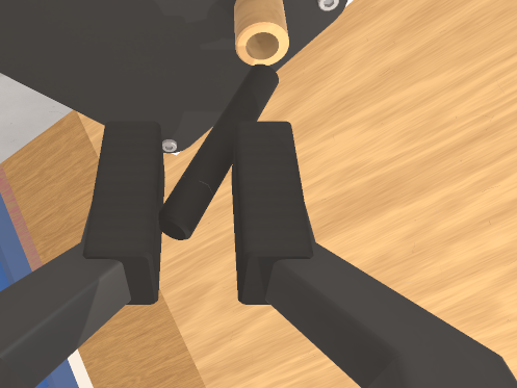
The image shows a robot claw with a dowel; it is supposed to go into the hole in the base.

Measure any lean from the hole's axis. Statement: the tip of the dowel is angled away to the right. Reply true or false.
true
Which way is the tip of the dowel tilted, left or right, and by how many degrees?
Right, 25 degrees
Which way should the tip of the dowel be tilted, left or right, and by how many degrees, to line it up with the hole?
Left, 25 degrees
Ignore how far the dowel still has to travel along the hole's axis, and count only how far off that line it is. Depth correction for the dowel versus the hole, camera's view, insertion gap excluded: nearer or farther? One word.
nearer
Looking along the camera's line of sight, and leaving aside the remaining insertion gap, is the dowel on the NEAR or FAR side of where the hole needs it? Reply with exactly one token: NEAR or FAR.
FAR
